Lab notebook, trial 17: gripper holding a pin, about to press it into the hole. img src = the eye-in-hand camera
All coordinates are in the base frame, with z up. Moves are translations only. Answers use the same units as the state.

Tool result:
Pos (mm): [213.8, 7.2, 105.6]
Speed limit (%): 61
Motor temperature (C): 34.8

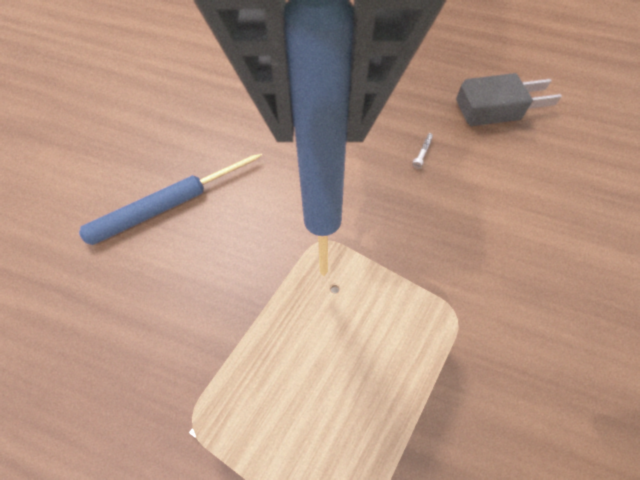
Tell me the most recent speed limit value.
61%
